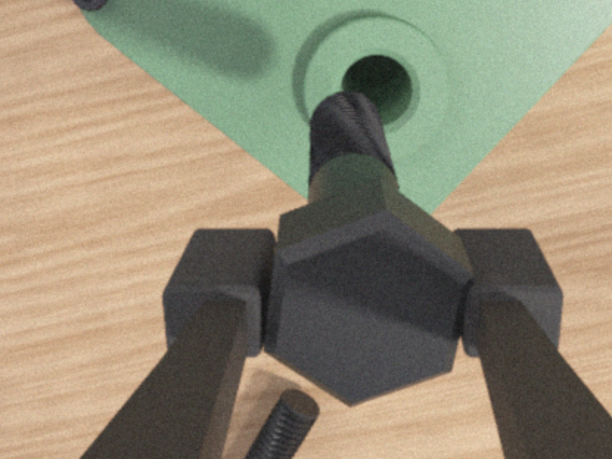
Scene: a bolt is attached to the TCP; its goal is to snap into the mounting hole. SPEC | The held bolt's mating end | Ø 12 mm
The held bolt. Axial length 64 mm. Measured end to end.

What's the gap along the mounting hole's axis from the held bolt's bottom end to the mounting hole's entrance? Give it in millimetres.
Can't tell exactly from nearly end-on: probably 13 to 30 mm. A side view would help.
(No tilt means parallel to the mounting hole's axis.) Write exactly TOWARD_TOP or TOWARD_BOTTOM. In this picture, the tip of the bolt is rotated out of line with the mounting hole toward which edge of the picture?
TOWARD_TOP
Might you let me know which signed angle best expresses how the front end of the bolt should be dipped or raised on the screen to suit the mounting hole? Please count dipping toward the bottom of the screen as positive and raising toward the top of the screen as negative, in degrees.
+2.0°
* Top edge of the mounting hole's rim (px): (376, 55)
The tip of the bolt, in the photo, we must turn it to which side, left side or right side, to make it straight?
right
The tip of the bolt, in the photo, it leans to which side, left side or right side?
left
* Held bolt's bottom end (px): (345, 125)
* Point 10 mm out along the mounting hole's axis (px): (377, 104)
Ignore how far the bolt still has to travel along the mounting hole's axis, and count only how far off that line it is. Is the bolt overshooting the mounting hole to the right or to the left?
left
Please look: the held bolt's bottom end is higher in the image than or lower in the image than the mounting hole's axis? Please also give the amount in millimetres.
0.8 mm lower
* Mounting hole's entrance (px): (376, 92)
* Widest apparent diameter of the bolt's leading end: 71 px
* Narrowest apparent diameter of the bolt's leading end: 68 px
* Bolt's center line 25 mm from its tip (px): (351, 178)
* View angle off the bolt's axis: 16.4°
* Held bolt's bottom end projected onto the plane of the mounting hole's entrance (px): (346, 96)
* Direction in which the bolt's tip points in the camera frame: [-0.05, -0.41, 0.91]
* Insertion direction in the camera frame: [-0.01, -0.37, 0.93]
